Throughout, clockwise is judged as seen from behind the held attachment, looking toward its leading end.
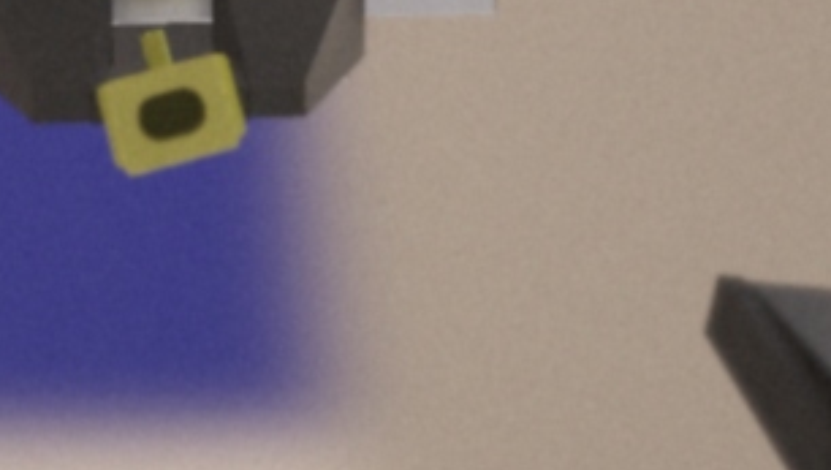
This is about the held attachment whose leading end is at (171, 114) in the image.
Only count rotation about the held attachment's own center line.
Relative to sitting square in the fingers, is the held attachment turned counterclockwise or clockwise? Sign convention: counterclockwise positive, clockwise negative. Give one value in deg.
-13.6
